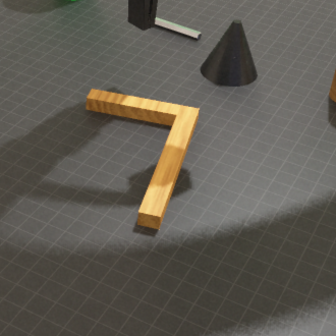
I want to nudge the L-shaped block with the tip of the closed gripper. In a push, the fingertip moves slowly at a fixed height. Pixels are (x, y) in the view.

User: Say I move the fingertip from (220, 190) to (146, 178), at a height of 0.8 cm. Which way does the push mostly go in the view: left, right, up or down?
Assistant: left

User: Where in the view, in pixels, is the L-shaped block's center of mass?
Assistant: (156, 141)

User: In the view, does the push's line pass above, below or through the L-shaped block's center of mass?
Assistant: Below it

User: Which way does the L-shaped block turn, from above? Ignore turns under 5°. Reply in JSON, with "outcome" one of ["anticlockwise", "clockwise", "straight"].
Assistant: {"outcome": "clockwise"}
